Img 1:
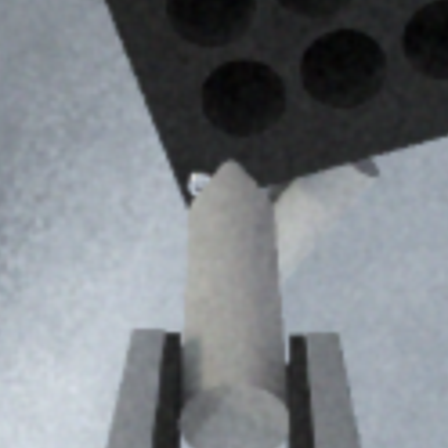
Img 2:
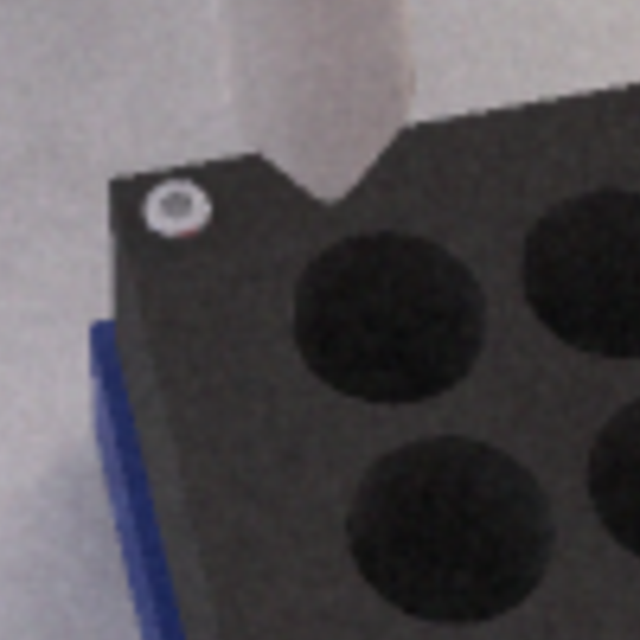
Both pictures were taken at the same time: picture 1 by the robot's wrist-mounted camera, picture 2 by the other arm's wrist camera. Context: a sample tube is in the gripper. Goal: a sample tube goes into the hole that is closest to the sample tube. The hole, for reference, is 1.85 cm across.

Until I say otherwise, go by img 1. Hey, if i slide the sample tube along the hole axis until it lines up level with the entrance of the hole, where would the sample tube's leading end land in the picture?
(230,125)
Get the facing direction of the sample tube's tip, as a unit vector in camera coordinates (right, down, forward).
[0.00, -0.44, 0.90]
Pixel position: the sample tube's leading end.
(230,169)
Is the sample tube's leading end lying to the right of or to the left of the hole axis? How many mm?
3.1 mm left
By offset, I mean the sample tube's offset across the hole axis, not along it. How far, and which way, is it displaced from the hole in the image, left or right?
3.1 mm left
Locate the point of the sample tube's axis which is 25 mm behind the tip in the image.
(232,256)
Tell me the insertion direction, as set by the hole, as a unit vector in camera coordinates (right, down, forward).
[0.01, -0.35, 0.94]
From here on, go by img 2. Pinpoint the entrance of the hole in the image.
(388,316)
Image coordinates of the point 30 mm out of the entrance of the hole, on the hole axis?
(409,137)
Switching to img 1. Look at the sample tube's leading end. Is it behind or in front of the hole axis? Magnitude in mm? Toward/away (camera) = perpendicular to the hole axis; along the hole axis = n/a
6.4 mm behind
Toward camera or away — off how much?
6.4 mm away from the camera.
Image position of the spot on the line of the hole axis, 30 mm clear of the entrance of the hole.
(246,173)
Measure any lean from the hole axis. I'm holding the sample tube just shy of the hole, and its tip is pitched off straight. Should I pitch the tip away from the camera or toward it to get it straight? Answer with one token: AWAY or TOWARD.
AWAY
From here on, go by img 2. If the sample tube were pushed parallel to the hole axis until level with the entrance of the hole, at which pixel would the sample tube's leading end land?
(321,284)
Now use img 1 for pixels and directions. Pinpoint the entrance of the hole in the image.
(243,98)
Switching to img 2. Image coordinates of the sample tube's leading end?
(329,181)
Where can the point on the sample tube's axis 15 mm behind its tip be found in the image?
(319,84)
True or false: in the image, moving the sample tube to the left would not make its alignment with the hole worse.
False
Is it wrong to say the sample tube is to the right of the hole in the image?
Yes
